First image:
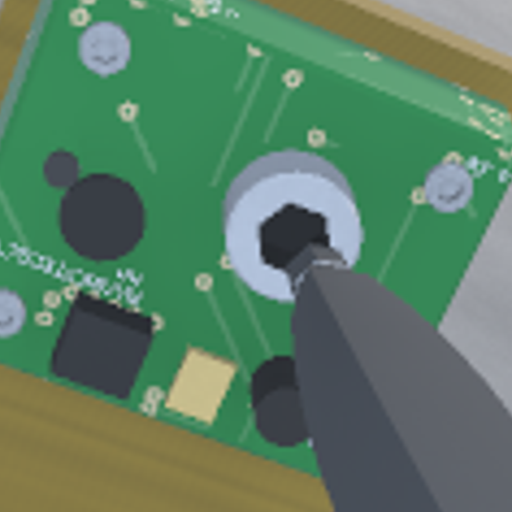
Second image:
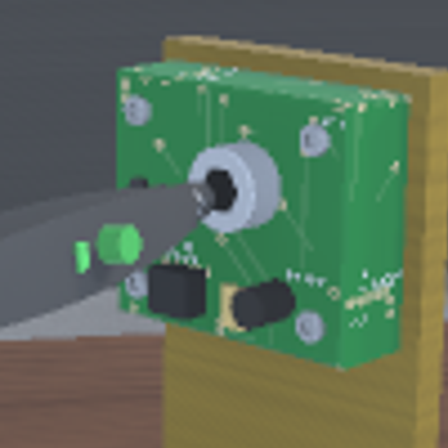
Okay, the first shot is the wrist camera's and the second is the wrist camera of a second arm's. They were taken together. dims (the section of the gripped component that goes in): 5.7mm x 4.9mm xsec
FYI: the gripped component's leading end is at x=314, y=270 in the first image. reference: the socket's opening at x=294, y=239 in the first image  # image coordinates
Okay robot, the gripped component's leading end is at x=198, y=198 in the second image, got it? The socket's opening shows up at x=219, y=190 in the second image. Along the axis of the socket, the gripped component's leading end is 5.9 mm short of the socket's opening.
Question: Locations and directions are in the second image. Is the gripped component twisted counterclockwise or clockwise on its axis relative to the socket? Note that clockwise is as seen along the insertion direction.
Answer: counterclockwise
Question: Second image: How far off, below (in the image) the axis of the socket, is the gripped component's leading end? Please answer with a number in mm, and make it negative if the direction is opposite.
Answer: +0.4
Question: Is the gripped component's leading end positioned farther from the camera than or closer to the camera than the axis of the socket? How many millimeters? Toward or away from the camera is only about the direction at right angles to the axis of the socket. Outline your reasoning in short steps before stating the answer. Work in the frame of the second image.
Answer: The second image: leading end at x=198, y=198, socket at x=219, y=190
The first image: leading end at x=314, y=270, socket at x=294, y=239
Let g be the gap along the axis, d the offset away from the second image's camera, and s the offset downward in the second image
s ≈ 0.4 mm
In the second image it looks 2.9 mm out along the axis: 0.68 g + 0.73 d = 2.9
In the first image it looks 1.2 mm across the axis (right is positive): -0.96 d - 0.28 s = 1.2
Solving: g = 5.7 mm, d = -1.4 mm
Final answer: 1.4 mm closer
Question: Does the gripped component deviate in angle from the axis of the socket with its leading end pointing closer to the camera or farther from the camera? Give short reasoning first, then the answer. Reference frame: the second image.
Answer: If it were straight, the gripped component would be seen about 43° from end-on
It's seen about 33° from end-on
Its tail end leans 43 - 33 = 10° closer to the camera, so its leading end points farther from the camera
Final answer: farther
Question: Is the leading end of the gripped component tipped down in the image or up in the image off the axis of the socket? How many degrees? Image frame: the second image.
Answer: 4° up
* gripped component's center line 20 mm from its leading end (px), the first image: x=376, y=381
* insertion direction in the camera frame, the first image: [-0.08, -0.54, 0.84]
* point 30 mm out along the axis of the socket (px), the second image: x=64, y=226
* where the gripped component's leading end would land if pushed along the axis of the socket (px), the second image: x=227, y=191
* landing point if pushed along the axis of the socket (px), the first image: x=309, y=245
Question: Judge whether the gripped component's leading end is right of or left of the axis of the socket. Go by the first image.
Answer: right
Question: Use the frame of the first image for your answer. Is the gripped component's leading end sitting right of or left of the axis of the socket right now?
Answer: right
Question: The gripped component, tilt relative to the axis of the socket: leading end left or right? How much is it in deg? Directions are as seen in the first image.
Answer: 9° left
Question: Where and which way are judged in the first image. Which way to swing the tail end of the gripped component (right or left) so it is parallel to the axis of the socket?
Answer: left
